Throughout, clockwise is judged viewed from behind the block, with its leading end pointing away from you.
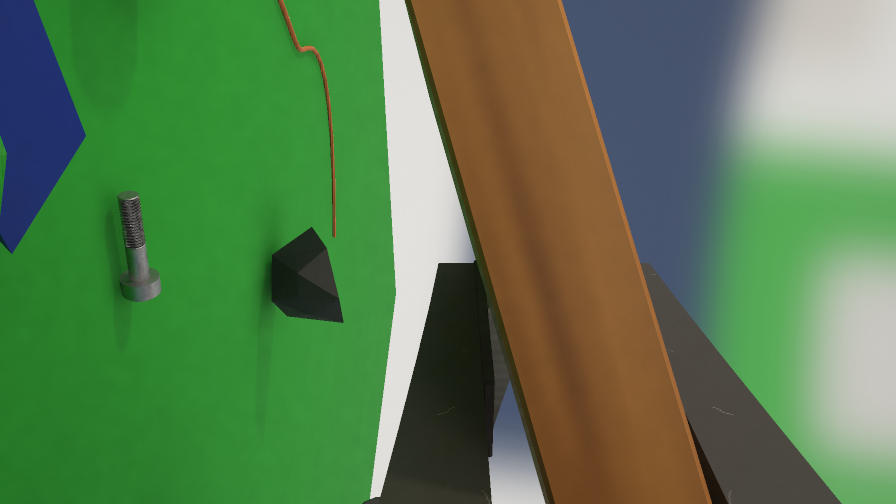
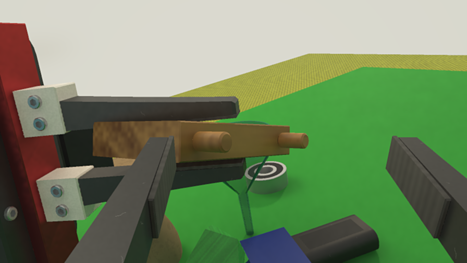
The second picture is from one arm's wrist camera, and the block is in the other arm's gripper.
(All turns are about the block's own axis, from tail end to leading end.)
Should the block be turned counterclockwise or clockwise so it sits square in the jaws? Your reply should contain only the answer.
clockwise
